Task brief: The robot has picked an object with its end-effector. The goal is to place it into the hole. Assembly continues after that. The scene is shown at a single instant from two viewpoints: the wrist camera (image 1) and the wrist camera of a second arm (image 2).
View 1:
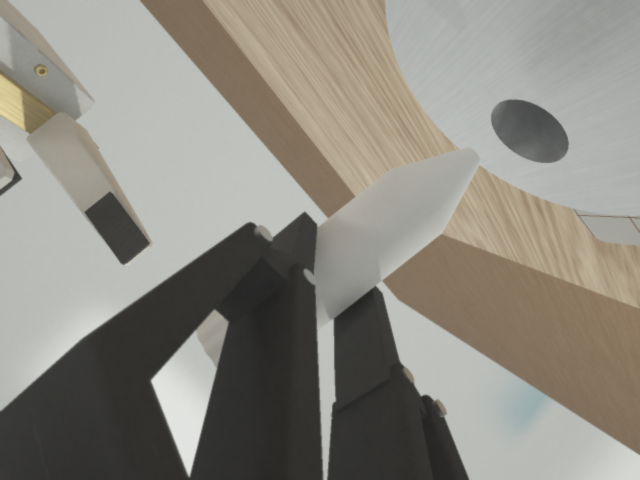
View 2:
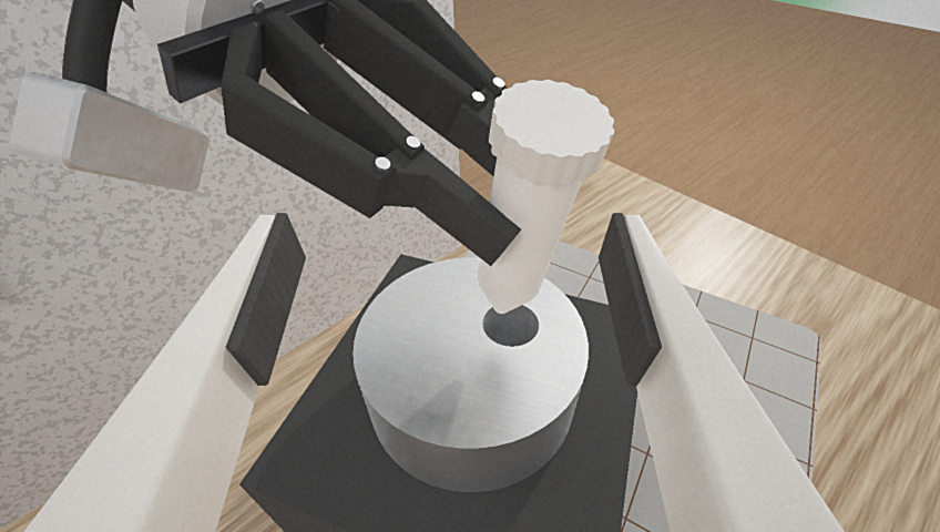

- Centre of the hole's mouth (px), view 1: [527, 132]
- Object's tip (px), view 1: [473, 155]
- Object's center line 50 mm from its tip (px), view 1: [360, 244]
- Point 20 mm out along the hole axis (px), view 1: [493, 171]
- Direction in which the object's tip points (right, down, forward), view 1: [0.78, -0.62, -0.02]
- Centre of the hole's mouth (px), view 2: [510, 323]
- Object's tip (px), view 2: [501, 307]
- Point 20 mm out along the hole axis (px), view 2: [512, 298]
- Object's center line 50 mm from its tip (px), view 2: [518, 243]
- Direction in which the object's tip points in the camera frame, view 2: [-0.09, 0.57, 0.82]
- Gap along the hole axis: 22.7 mm
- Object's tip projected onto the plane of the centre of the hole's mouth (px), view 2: [499, 336]
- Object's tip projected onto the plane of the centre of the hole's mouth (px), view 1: [513, 110]
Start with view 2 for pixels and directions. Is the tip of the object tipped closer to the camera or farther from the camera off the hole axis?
Farther
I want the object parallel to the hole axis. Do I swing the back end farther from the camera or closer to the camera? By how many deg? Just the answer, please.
Farther, 10 degrees
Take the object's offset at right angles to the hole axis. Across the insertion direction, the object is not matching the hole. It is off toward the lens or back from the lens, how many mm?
Toward the lens, 8.8 mm.
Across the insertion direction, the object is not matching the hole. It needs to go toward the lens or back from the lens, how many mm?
Back from the lens, 8.8 mm.
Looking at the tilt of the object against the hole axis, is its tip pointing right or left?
Left
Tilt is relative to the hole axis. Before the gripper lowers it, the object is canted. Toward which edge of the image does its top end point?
Right
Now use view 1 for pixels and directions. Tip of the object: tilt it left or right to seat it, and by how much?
Left by 10°
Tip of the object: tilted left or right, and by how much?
Right by 10°
